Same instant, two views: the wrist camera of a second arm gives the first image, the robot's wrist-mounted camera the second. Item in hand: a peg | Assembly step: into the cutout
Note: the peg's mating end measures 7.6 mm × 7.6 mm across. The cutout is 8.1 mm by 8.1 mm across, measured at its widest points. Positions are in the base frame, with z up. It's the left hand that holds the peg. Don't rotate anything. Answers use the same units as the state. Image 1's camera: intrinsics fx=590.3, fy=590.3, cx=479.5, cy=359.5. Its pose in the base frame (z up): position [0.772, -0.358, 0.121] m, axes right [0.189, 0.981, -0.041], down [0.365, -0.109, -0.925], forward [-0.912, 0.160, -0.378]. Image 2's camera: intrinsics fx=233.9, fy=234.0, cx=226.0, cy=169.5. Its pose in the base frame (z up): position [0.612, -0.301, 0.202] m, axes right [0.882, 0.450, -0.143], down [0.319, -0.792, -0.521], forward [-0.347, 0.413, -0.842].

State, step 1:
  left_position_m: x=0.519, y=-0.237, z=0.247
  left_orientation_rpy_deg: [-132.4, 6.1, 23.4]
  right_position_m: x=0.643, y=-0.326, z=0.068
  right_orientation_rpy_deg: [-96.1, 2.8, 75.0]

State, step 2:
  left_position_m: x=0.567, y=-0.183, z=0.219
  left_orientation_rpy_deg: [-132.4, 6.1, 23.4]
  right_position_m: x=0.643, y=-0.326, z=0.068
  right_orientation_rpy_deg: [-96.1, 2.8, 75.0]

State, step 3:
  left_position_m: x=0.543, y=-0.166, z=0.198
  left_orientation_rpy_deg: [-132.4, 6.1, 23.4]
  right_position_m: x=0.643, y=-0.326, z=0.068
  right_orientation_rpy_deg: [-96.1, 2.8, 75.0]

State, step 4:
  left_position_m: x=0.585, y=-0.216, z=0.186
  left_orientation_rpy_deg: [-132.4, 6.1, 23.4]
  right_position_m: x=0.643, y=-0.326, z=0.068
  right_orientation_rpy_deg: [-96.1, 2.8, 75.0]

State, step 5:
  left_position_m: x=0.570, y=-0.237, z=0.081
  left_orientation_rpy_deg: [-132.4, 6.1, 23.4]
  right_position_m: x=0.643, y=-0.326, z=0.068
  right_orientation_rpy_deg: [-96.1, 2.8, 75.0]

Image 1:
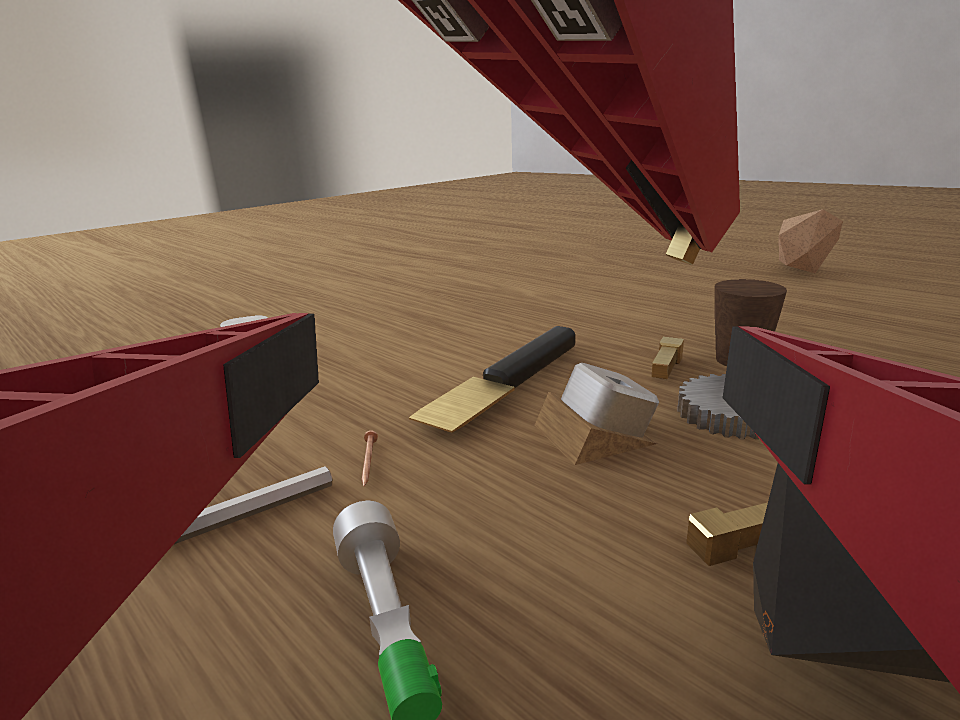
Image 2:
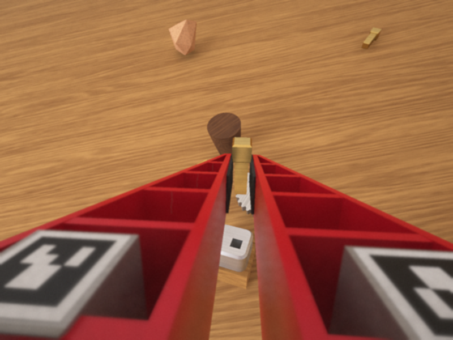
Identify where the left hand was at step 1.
x=0.519, y=-0.237, z=0.247
